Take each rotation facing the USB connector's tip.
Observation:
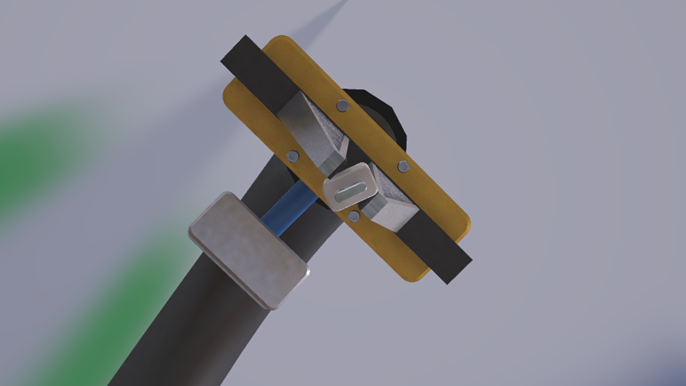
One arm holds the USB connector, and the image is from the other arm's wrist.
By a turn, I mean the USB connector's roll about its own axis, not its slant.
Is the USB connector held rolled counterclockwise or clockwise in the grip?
Clockwise
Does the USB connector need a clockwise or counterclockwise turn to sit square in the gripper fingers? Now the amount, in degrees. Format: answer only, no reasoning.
Counterclockwise, 21 degrees
